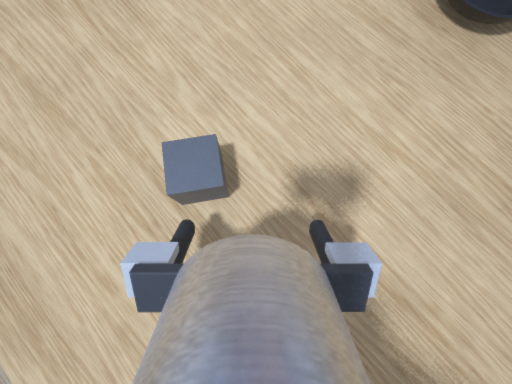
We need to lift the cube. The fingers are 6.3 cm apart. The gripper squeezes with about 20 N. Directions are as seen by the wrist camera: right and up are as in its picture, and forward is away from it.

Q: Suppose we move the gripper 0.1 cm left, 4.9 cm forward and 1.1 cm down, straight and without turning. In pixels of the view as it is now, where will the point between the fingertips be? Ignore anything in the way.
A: [252, 233]

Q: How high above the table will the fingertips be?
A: -1.4 cm

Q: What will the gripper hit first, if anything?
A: The table

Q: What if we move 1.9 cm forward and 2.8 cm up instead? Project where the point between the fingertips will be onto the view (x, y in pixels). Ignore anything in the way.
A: [252, 177]

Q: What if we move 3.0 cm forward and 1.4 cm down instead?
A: [253, 242]
